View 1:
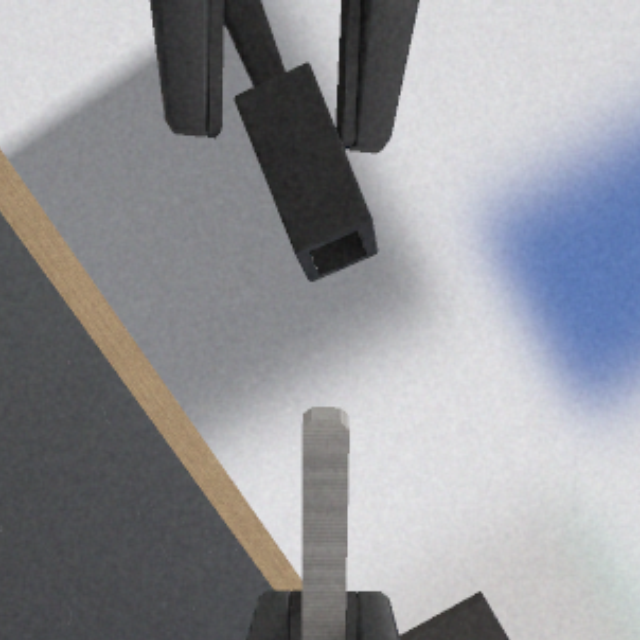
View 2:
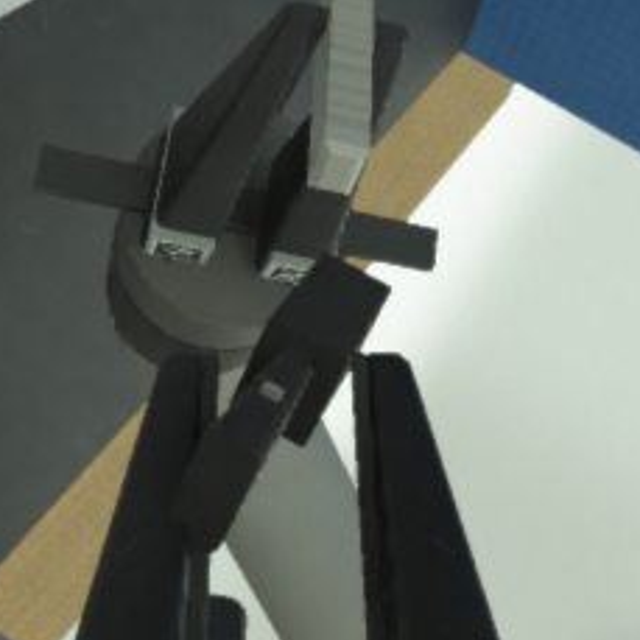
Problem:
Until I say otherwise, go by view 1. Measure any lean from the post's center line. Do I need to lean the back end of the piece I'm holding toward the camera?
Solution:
Yes.

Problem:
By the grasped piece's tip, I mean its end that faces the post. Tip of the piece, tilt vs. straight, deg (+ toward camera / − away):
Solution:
23.8°

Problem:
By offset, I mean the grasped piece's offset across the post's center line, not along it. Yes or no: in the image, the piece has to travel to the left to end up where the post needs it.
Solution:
Yes

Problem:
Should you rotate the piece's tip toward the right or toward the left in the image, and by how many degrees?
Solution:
Toward the left, 22.0°

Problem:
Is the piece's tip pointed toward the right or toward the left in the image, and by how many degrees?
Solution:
Toward the right, 22.0°

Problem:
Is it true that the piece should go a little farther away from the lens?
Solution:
Yes

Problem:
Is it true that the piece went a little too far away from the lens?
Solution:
No
